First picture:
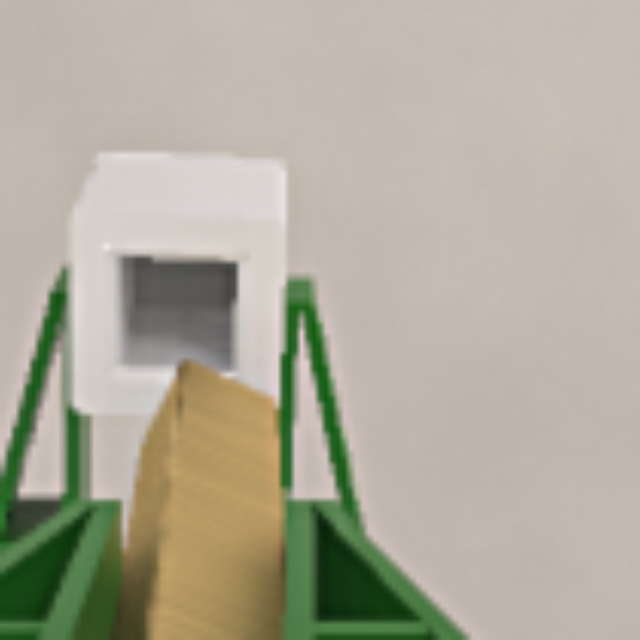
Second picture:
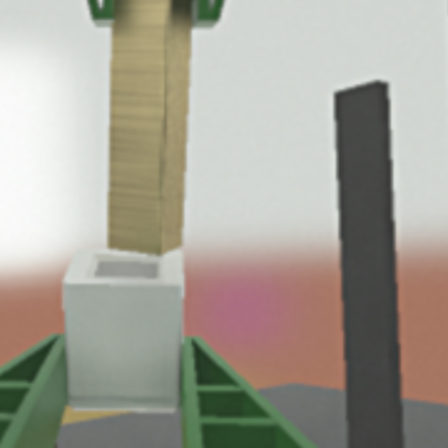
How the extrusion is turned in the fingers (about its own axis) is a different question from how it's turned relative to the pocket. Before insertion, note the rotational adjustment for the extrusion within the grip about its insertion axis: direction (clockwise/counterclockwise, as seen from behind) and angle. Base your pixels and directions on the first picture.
Counterclockwise, 25.5°

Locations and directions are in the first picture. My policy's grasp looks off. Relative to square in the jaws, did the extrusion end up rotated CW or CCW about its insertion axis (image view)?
CW

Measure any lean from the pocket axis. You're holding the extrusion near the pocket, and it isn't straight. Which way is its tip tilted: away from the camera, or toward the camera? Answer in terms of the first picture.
away

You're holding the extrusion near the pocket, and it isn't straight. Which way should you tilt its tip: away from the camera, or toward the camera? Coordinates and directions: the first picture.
toward

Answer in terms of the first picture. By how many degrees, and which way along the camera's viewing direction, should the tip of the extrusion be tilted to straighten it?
4.8° toward the camera

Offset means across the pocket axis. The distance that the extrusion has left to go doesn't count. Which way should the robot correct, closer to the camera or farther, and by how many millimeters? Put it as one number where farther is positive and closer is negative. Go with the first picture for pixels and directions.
-8.0 mm

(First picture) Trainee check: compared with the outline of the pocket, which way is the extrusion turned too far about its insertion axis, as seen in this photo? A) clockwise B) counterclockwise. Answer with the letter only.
A

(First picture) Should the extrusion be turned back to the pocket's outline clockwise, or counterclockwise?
counterclockwise

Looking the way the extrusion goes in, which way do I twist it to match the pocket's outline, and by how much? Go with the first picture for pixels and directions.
Counterclockwise, 23.1°

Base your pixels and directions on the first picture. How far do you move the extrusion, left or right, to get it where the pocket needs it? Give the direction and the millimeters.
4.5 mm left

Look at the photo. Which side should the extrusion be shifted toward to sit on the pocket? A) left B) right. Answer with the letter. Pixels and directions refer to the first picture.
A

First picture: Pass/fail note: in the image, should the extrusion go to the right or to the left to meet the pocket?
To the left
